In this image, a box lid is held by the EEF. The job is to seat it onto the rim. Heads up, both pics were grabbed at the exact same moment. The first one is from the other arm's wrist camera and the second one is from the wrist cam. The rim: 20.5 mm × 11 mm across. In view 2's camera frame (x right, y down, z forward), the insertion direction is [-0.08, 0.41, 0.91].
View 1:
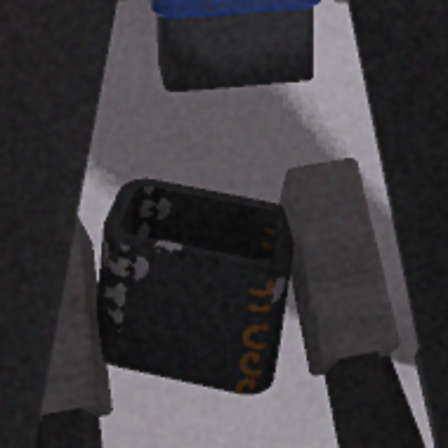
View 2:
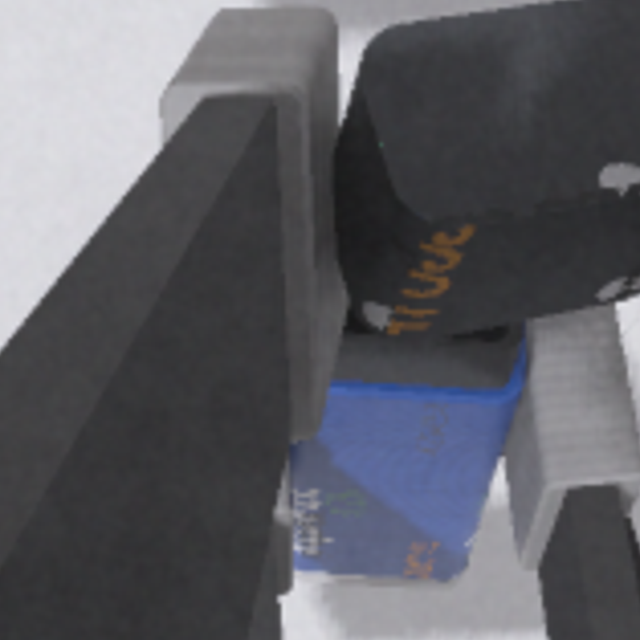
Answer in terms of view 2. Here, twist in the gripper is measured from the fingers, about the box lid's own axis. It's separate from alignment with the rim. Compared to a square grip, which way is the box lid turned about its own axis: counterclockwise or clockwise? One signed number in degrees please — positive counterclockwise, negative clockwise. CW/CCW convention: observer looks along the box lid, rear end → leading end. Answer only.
17

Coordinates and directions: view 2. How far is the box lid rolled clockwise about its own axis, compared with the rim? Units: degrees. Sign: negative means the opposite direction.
-18

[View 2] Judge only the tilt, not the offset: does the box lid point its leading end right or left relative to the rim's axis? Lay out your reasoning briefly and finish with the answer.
Leading end at (492, 229)
10 mm back along its center line: (520, 169)
If it were straight, that would be at (504, 175)
The difference has a component of 14.5 px right
At about 13.32 px/mm, that's 14.5 / 13.32 = 1.1 mm
Its rear end leans asin(1.1 / 10) = 6° that way, so its leading end points left
Answer: Left

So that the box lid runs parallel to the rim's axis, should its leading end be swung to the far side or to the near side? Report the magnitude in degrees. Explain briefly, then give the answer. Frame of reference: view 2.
Leading end at (492, 229)
10 mm back along its center line: (520, 169)
If it were straight, that would be at (504, 175)
The difference has a component of 8.8 px to the far side
At about 11.94 px/mm, that's 8.8 / 11.94 = 0.7 mm
Its rear end leans asin(0.7 / 10) = 4° that way, so its leading end points to the near side
Answer: Far side, 4°

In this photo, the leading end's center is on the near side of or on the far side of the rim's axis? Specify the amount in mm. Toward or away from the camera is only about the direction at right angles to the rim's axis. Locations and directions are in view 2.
Near side, 2.6 mm

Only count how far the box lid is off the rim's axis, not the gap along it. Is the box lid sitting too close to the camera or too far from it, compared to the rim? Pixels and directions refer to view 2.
Too close

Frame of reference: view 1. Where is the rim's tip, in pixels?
(234, 69)

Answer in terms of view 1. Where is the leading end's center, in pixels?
(202, 221)

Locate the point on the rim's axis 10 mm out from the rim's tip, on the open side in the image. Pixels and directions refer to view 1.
(235, 135)

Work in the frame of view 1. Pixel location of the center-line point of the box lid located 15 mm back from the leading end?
(191, 311)

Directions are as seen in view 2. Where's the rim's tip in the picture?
(411, 286)

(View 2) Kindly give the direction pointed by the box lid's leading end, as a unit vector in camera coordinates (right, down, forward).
[-0.20, 0.46, 0.87]

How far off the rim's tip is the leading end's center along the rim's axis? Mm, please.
21.0 mm

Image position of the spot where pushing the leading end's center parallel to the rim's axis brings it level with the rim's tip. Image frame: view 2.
(471, 324)

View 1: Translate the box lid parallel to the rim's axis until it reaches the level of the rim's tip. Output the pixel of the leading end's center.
(198, 83)
